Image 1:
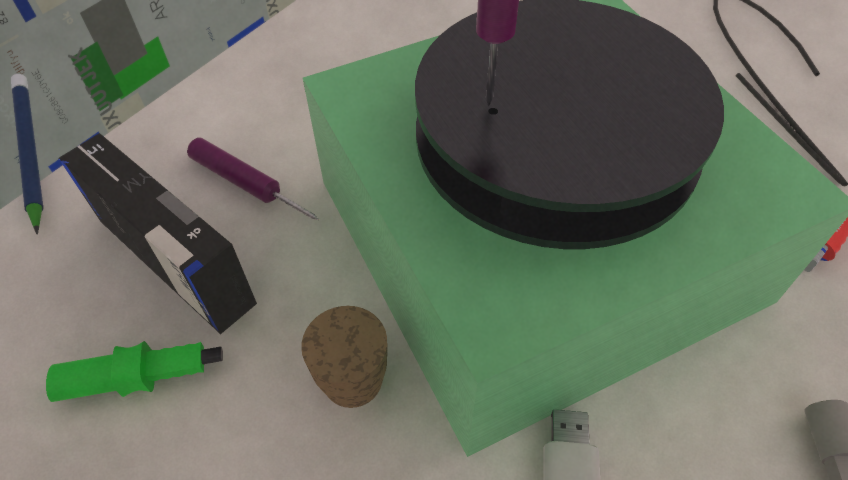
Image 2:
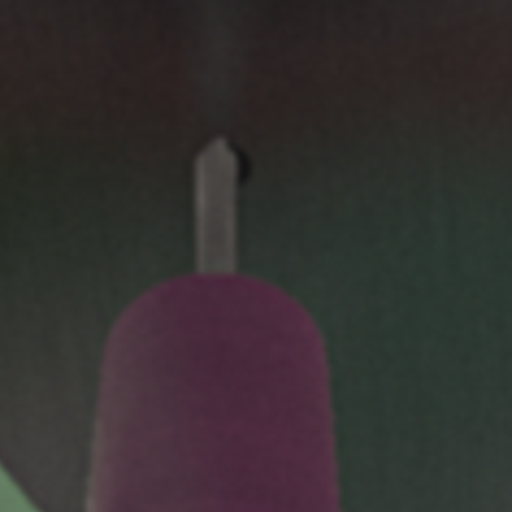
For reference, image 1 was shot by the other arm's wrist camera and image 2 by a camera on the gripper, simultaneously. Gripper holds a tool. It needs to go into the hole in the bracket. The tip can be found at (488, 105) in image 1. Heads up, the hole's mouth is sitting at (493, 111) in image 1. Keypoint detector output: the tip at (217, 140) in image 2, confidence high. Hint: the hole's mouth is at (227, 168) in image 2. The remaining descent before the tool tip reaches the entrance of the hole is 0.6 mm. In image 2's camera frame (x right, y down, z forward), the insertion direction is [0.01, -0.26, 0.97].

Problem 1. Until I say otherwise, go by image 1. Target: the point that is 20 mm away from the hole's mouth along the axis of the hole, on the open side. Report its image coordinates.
(498, 58)
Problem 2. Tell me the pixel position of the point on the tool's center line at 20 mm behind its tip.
(493, 53)
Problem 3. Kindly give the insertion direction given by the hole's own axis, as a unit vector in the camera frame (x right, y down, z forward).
[0.01, 0.59, 0.80]
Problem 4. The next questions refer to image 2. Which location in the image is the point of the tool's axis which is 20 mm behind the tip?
(215, 294)
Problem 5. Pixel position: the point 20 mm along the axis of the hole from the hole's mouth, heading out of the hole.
(227, 325)
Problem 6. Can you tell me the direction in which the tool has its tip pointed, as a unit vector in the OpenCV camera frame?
[0.01, -0.26, 0.97]
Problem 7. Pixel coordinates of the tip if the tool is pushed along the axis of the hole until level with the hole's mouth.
(217, 136)
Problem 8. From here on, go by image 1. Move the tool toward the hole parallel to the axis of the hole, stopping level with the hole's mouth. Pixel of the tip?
(488, 107)
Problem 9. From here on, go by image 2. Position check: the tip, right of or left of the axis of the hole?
Left
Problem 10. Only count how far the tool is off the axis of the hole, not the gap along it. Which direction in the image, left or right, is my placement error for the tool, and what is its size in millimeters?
Left, 0.6 mm
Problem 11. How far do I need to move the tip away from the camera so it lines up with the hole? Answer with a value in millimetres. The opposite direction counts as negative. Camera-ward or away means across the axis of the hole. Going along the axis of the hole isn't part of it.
2.2
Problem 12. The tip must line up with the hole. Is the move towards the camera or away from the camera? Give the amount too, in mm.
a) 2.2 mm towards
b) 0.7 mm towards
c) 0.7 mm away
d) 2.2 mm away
d
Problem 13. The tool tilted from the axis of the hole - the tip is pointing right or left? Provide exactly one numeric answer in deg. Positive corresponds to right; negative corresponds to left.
0
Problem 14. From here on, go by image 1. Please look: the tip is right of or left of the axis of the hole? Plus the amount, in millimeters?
1.6 mm left
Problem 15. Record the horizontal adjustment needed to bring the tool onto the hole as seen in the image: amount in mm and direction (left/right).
1.6 mm right
